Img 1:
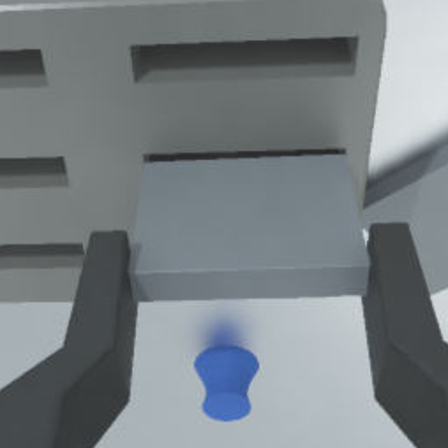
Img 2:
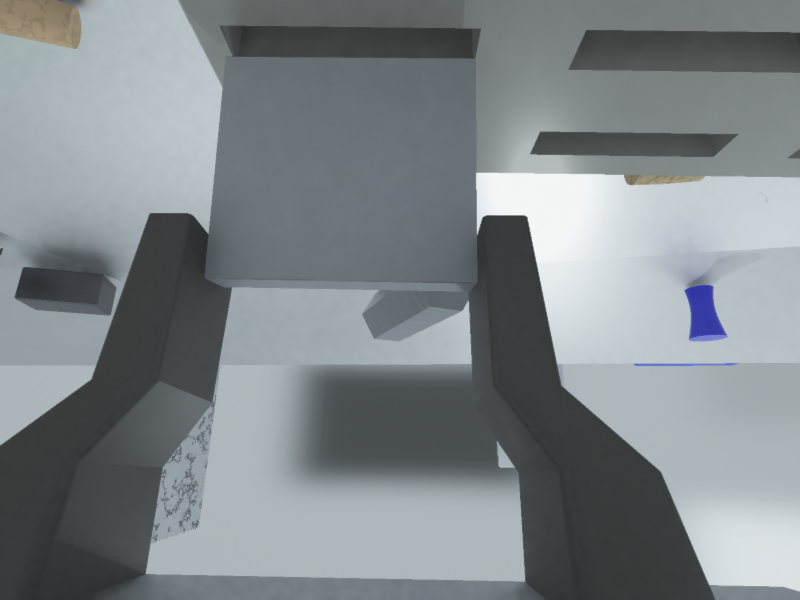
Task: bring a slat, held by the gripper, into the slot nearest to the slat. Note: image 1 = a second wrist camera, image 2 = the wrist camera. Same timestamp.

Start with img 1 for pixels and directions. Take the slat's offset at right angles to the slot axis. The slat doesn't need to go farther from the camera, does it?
Yes, it does.

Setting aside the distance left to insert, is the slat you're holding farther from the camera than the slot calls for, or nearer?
Nearer

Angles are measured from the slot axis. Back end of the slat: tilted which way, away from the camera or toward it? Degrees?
Toward the camera, 7.4°
